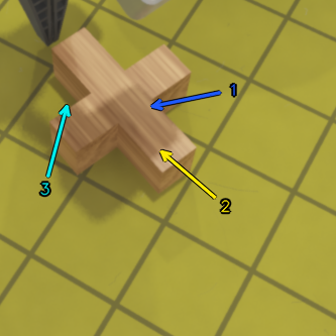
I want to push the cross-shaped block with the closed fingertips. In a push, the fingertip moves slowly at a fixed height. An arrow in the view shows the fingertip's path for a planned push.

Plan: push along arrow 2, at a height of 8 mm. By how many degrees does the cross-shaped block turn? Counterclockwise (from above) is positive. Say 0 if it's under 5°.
0
